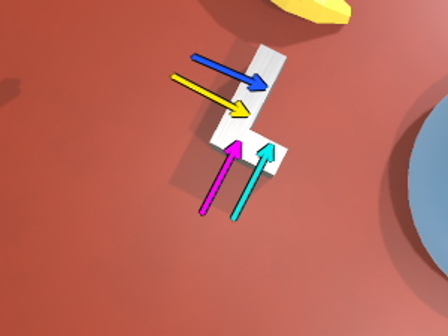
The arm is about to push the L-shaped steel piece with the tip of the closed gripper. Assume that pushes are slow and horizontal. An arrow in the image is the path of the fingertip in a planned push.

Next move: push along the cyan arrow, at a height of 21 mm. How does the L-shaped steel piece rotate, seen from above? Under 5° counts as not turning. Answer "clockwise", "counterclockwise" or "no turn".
counterclockwise
